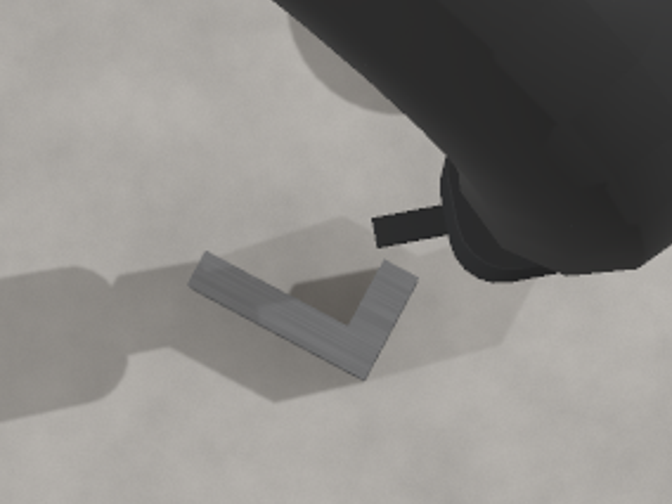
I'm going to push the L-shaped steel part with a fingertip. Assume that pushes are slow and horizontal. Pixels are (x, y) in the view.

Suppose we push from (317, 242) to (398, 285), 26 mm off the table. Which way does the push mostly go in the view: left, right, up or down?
right

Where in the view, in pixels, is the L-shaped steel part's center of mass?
(313, 314)

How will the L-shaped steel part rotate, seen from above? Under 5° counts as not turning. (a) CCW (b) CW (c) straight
b
